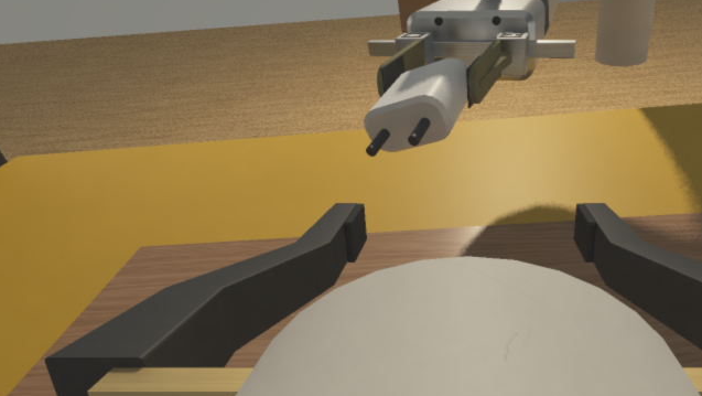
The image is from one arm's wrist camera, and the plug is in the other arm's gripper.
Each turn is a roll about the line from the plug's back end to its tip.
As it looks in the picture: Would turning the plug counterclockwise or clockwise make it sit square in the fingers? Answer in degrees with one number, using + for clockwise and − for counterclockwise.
18
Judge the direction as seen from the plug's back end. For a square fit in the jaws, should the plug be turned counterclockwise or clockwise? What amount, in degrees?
Counterclockwise, 18 deg
